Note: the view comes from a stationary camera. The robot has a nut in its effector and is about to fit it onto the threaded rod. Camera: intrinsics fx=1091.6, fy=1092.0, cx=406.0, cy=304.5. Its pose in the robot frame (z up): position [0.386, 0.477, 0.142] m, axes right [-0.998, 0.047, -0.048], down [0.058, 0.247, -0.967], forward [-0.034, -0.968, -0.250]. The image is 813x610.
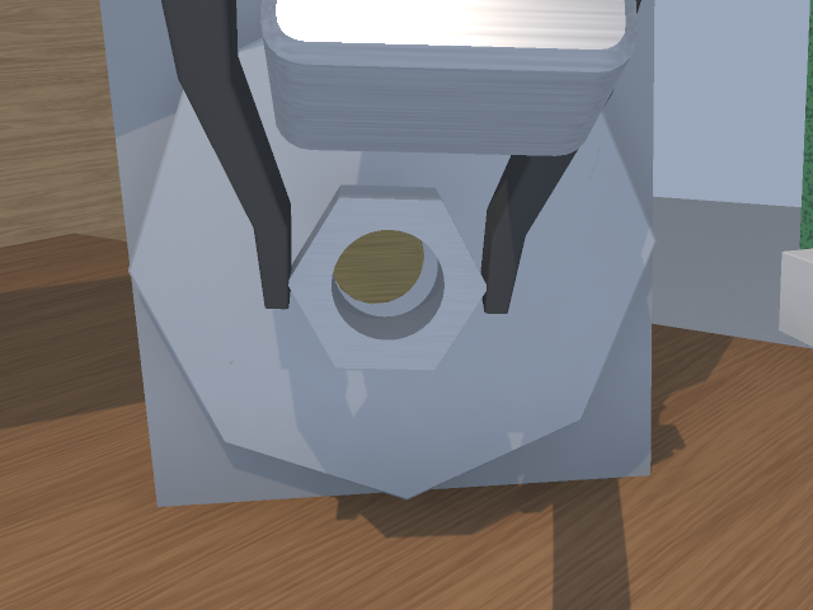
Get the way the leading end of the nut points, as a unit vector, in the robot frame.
[0.00, -1.00, 0.00]
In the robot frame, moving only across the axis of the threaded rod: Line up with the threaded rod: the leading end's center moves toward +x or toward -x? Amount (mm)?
+x, 2 mm
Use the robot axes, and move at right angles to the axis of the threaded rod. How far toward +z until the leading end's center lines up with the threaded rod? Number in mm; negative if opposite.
1
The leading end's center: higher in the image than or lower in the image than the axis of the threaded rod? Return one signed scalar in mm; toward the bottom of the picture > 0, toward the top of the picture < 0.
1
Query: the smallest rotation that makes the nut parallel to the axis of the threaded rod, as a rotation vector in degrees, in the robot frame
[0, 0, 0]
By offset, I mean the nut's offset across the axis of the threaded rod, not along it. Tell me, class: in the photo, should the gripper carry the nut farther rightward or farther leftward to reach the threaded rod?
It should carry it farther leftward.
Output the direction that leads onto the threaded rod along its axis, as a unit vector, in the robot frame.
[0.00, -1.00, 0.00]
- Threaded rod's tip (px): [376, 258]
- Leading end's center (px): [385, 266]
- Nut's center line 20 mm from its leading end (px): [388, 285]
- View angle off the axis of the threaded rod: 12°
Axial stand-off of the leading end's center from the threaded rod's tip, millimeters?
Can't tell exactly when looking along the axis: probably 0 to 10 mm. A look from the side would help.
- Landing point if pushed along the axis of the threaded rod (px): [384, 260]
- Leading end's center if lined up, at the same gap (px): [377, 263]
